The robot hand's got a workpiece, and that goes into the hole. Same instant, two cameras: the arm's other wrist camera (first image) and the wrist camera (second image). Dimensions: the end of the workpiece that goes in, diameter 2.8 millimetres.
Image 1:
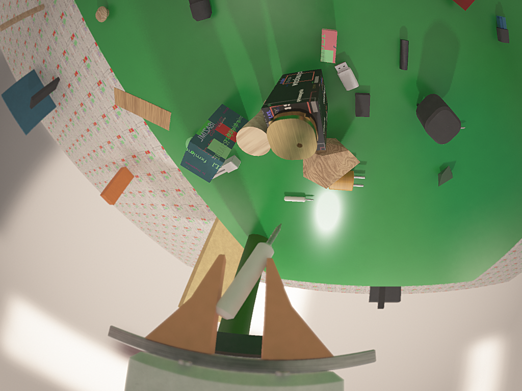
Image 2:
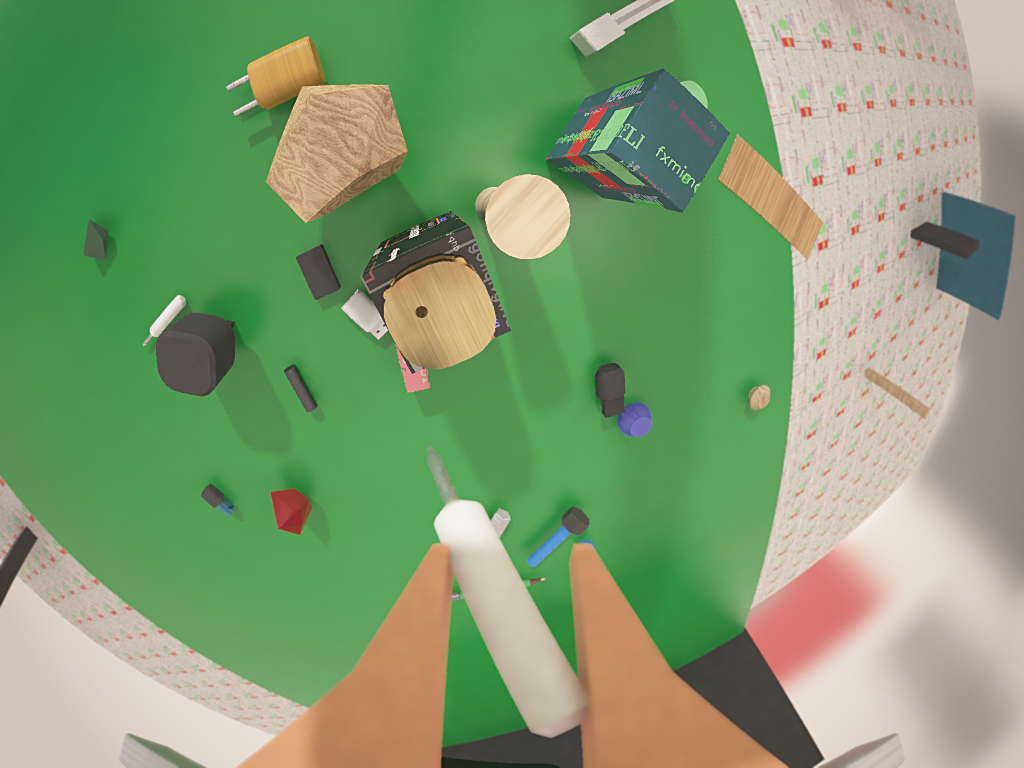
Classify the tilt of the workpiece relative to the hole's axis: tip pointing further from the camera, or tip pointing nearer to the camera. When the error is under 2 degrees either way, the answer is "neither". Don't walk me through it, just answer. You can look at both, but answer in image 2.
nearer
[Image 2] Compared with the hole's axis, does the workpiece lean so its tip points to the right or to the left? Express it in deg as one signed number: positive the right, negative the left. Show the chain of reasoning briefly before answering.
Tip at (427, 445)
50 mm back along its center line: (537, 675)
If it were straight, that would be at (457, 683)
The difference has a component of 86.2 px to the right
At about 7.53 px/mm, that's 86.2 / 7.53 = 11.4 mm
Its back end leans asin(11.4 / 50) = 13° that way, so its tip points to the left
So: -13
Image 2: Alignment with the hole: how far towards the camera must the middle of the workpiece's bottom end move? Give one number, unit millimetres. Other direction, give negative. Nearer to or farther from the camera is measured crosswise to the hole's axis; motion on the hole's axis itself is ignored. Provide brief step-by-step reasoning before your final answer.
Image 2: tip at (427, 445), hole at (421, 312)
Image 1: tip at (281, 223), hole at (299, 145)
Let g be the gap along the axis, d the offset away from image 2's camera, and s the offset to the right in image 2
s ≈ -0.4 mm
In image 2 it looks 27.4 mm out along the axis: 0.31 g + 0.95 d = 27.4
In image 1 it looks 44.1 mm out along the axis: 0.61 g - 0.79 d - 0.02 s = 44.1
Solving: g = 77.1 mm, d = 3.7 mm
So: 3.7
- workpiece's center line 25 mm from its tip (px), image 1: (260, 257)
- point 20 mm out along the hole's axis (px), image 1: (295, 161)
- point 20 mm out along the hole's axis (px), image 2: (422, 330)
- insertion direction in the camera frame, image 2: [-0.22, -0.47, 0.85]
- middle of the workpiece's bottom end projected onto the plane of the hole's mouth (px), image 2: (421, 321)
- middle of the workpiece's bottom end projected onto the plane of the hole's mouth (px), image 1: (300, 142)
